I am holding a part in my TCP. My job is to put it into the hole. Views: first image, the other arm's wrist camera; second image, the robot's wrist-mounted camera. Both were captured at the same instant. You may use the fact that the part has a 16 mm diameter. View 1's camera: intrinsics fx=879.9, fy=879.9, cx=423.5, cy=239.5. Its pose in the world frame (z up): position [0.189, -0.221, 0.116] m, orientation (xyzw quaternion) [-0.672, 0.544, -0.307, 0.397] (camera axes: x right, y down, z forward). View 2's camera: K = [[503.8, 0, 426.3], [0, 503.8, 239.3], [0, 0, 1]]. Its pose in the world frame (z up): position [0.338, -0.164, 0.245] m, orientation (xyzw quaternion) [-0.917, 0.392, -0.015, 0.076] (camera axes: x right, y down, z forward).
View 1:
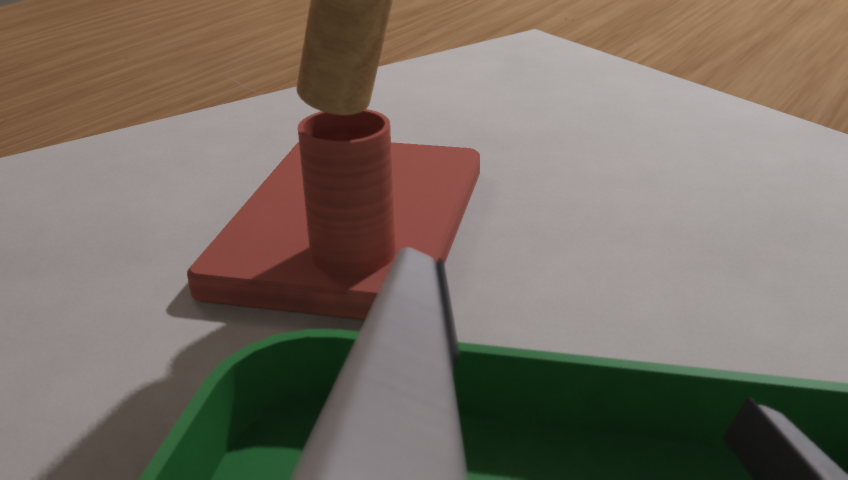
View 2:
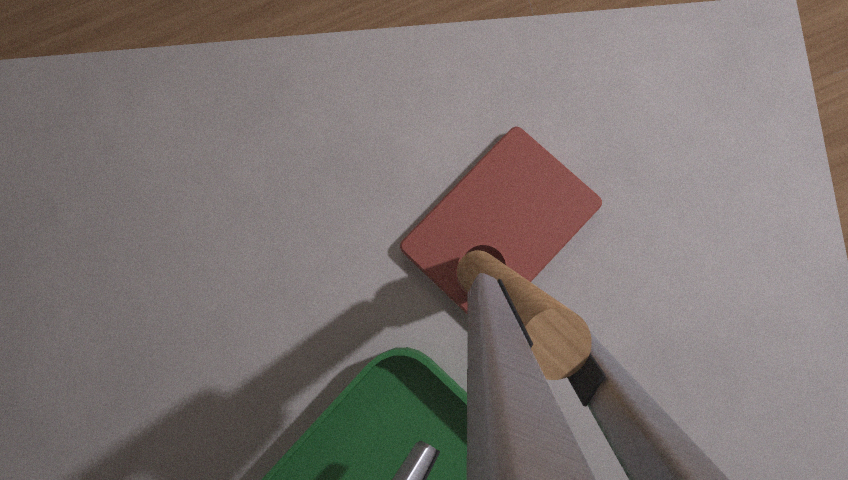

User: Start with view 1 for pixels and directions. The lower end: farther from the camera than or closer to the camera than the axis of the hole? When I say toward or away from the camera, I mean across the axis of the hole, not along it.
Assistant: closer

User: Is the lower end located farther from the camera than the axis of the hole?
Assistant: no

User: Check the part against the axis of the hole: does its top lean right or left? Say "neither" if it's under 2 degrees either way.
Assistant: right

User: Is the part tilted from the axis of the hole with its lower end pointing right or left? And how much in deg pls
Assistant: 13 degrees left

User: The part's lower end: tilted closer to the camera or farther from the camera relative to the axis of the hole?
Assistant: farther

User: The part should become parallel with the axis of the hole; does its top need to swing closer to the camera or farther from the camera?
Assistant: farther
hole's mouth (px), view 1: (344, 124)
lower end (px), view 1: (333, 94)
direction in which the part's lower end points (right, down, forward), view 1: [-0.23, 0.75, 0.62]
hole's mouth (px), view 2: (483, 267)
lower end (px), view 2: (477, 270)
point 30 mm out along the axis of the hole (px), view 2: (490, 258)
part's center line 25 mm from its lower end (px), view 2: (491, 284)
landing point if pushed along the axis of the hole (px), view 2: (476, 272)
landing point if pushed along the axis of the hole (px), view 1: (336, 130)

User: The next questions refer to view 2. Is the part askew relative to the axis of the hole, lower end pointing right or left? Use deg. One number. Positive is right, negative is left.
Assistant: -7

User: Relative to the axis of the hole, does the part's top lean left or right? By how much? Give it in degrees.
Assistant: 7 degrees right
